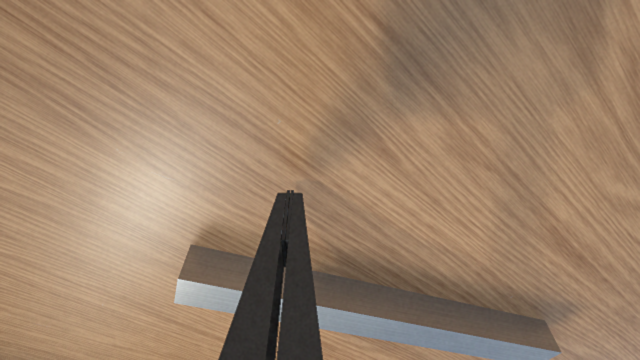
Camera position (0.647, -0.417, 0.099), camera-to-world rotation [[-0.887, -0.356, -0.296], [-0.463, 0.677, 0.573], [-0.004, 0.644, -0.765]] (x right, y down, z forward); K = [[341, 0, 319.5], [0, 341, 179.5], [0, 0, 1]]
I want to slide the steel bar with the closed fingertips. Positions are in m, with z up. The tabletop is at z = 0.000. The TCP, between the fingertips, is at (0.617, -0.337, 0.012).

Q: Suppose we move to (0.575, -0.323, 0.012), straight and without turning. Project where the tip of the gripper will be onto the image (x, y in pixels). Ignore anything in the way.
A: (369, 259)

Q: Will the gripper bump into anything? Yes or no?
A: No
